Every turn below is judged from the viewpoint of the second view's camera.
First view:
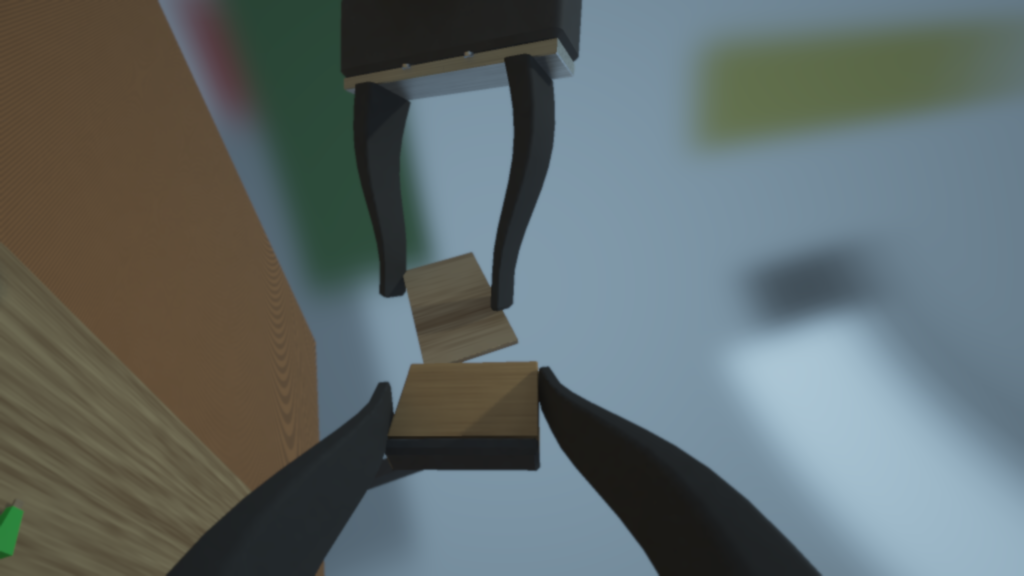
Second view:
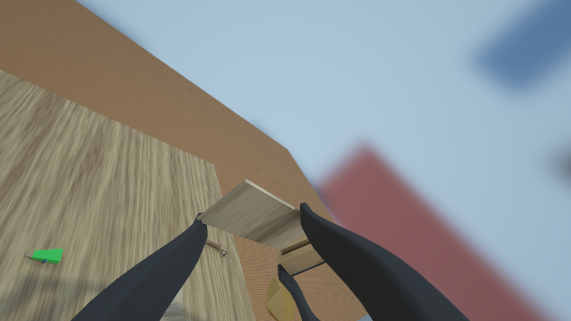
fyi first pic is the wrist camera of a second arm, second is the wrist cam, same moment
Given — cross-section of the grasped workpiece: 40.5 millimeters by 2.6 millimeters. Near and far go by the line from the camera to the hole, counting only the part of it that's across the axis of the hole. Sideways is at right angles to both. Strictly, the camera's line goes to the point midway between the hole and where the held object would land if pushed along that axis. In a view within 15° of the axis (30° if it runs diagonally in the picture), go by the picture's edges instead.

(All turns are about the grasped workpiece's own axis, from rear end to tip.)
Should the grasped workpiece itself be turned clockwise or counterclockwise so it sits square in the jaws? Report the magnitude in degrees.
6.6° clockwise
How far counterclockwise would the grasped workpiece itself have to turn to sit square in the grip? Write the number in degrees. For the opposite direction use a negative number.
-6.6
